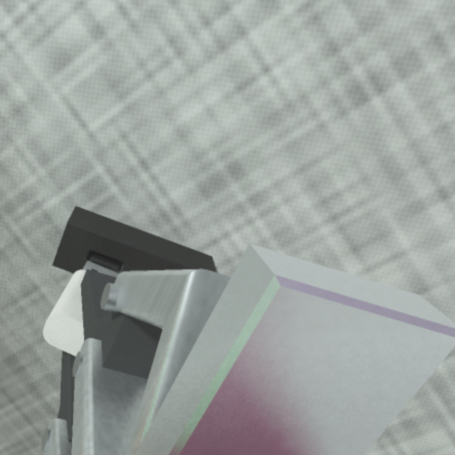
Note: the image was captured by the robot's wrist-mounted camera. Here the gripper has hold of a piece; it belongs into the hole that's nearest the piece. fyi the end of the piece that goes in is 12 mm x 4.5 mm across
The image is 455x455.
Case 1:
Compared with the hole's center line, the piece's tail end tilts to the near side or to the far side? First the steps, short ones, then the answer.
If it were straight, the piece would be seen about 26° from end-on
It's seen about 22° from end-on
Its tail end leans 26 - 22 = 4° to the near side, so its leading end points to the far side
Answer: near side

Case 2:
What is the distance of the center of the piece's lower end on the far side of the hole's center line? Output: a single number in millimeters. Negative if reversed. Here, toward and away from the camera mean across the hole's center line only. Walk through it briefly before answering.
Leading end at (103,274), hole at (104,262)
Gap along the axis ≈ 9.7 mm
Pushed straight in, it lands at (106,261)
Its miss has a component of 1.0 px to the near side
Scale that way ≈ 2.79 px/mm
Offset = 1.0 / 2.79 = 0.4 mm
Answer: -0.4

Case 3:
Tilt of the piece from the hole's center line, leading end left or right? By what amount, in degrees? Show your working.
Leading end at (103,274)
30 mm back along its center line: (84,316)
If it were straight, that would be at (90,326)
The difference has a component of 7.9 px left
At about 4.07 px/mm, that's 7.9 / 4.07 = 1.9 mm
Its tail end leans asin(1.9 / 30) = 4° that way, so its leading end points right
Answer: 4° right

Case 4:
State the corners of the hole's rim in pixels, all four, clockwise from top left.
(89,249), (125,262), (120,274), (84,261)

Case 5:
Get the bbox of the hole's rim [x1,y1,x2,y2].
[84, 249, 125, 274]

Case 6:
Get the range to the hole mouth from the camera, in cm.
15.4 cm
